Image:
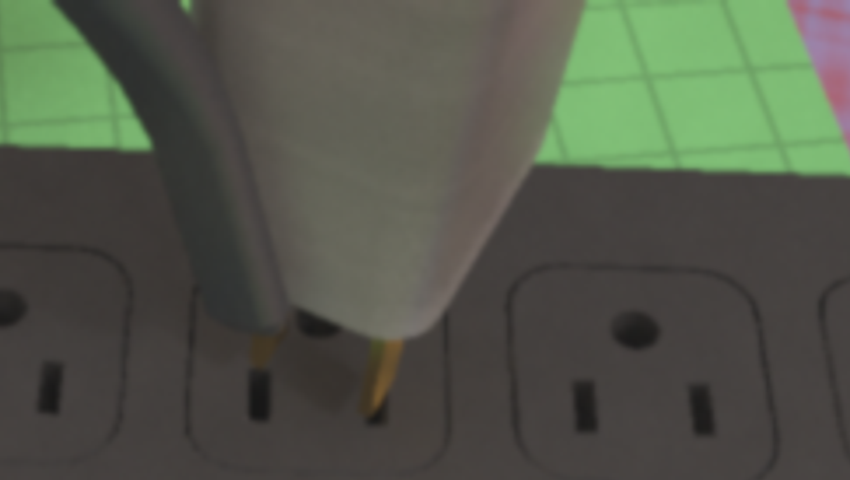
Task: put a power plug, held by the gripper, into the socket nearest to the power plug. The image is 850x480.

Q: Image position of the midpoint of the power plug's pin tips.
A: (342,341)
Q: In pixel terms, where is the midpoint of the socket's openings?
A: (318,360)
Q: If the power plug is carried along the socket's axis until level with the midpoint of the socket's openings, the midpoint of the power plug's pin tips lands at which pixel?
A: (340,359)
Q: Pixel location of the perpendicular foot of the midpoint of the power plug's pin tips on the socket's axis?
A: (320,342)
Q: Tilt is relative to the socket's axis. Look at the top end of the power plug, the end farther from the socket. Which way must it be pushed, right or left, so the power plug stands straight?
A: Left
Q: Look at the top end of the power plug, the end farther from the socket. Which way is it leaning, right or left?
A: Right
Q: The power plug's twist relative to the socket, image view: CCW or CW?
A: CW
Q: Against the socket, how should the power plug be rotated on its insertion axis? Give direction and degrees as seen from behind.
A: Anticlockwise 25°
